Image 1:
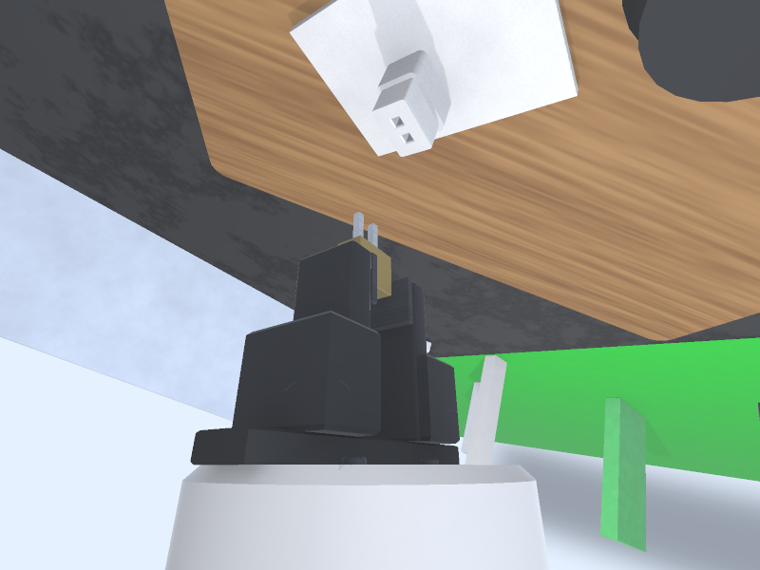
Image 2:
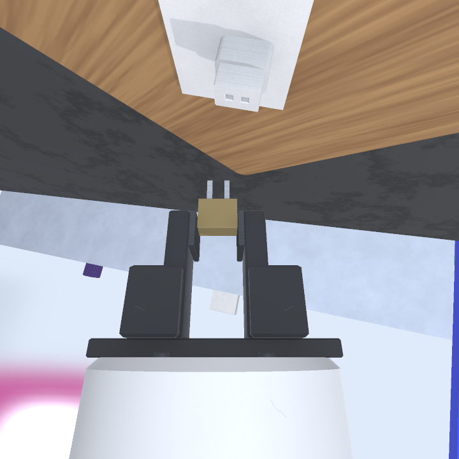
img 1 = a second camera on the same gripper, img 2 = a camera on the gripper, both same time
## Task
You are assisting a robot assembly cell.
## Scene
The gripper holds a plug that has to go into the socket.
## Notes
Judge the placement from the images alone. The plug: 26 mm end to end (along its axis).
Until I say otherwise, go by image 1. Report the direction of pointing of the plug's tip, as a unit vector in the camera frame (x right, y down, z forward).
[0.00, -0.91, 0.43]

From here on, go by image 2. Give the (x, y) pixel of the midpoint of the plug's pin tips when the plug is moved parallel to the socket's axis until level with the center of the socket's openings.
(236, 99)

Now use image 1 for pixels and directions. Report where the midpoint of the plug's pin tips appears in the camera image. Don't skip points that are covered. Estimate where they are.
(365, 220)

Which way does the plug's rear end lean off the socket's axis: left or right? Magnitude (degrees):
Right, 17 deg

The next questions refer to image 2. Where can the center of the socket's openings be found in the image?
(236, 98)

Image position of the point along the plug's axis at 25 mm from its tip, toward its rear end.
(217, 229)

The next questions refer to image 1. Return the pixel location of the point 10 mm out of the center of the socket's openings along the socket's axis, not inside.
(395, 148)

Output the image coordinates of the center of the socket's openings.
(402, 130)

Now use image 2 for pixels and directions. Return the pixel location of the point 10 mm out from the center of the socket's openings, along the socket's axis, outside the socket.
(232, 116)

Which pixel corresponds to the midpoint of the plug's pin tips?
(218, 181)

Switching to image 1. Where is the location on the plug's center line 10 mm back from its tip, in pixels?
(365, 245)

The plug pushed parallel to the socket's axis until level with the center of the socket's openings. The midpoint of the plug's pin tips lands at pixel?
(401, 130)

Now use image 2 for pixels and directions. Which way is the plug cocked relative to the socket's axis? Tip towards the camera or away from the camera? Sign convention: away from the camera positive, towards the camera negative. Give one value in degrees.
14
